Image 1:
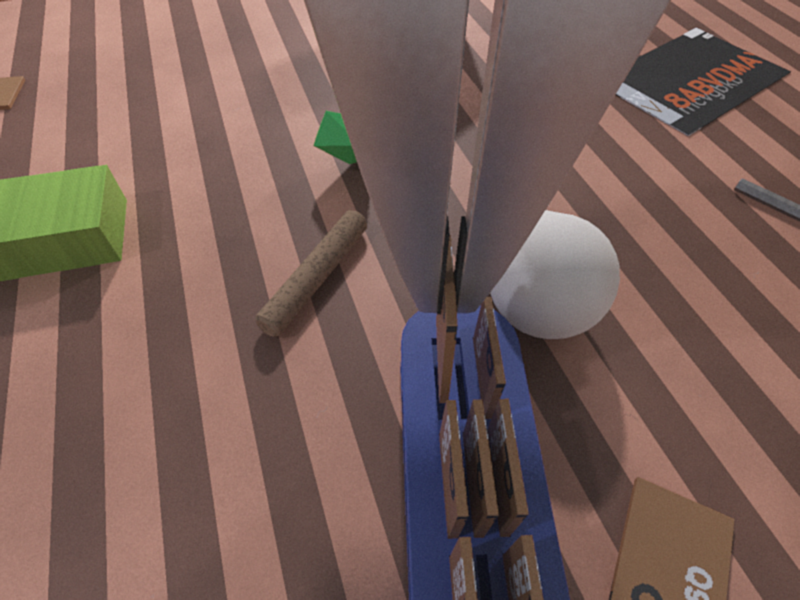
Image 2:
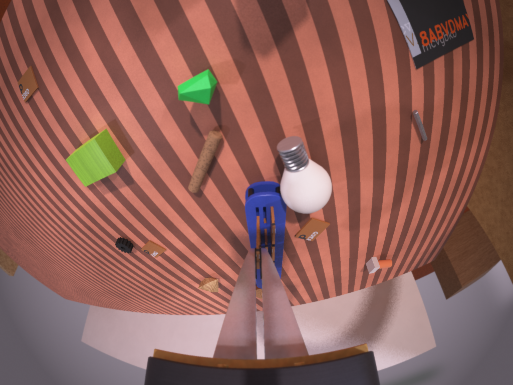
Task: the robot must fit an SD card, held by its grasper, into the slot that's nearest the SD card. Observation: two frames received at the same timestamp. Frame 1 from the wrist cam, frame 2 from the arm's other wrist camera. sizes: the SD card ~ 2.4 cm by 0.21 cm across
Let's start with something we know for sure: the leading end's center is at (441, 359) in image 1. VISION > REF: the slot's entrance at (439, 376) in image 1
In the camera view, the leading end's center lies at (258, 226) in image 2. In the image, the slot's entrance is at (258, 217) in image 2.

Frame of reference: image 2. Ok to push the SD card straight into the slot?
Not yet. Twist the SD card 2 deg counterclockwise, as seen from its back end. Then push it straight in.
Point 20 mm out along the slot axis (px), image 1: (445, 336)
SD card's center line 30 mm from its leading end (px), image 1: (448, 282)
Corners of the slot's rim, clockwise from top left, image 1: (431, 338), (439, 337), (447, 420), (437, 420)
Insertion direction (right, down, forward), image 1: [-0.01, 0.58, 0.81]
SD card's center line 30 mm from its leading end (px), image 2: (258, 258)
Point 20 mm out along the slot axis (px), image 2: (258, 237)
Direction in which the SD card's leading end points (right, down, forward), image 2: [0.00, -0.65, 0.76]
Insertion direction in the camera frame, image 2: [-0.03, -0.67, 0.74]
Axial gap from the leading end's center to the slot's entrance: 9.2 mm
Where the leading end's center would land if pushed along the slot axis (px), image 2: (258, 217)
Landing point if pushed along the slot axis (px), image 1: (439, 377)
